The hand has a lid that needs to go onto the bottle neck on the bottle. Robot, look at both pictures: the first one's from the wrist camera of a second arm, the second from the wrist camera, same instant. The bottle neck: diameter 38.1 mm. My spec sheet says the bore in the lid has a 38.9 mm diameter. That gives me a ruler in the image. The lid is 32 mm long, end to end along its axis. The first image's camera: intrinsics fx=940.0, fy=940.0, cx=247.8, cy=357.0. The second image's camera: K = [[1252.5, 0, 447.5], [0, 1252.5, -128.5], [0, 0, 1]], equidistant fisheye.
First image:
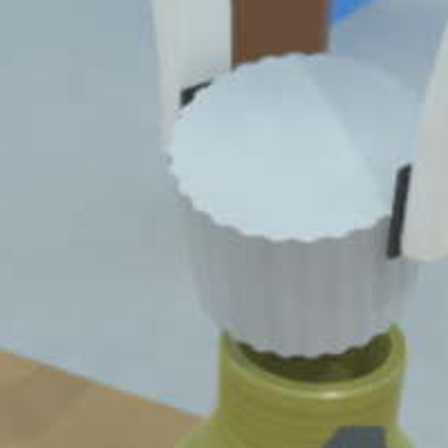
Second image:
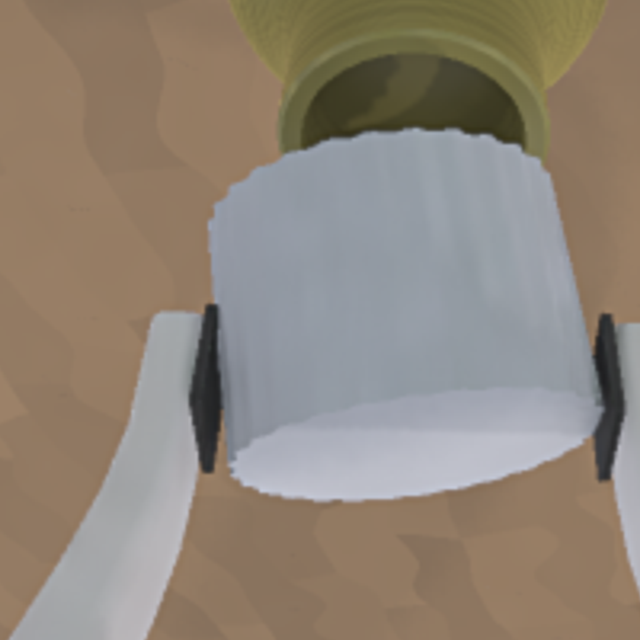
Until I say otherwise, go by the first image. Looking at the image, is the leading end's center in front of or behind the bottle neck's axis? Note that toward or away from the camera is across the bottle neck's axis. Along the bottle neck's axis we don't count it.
behind

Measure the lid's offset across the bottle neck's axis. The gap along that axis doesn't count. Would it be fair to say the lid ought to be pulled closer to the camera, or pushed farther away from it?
pulled

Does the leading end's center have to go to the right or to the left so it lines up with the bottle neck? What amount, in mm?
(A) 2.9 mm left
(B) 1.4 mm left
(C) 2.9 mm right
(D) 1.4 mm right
C

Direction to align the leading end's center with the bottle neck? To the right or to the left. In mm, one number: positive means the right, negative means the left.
+2.9

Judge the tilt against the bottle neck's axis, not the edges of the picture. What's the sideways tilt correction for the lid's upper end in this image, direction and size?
Right, 4.0°

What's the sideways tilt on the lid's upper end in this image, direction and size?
Left, 4.0°

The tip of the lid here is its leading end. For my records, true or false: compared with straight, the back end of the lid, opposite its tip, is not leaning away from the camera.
True

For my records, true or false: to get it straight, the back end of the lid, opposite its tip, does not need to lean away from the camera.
False
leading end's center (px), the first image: [305, 262]
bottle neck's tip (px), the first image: [313, 337]
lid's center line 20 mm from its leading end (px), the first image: [302, 189]
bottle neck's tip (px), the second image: [413, 143]
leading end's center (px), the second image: [381, 217]
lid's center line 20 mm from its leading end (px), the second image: [404, 361]
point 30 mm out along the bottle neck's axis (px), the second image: [410, 302]
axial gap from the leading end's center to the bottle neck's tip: 15.5 mm
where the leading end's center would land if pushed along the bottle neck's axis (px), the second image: [385, 141]
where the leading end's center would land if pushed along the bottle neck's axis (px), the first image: [299, 329]
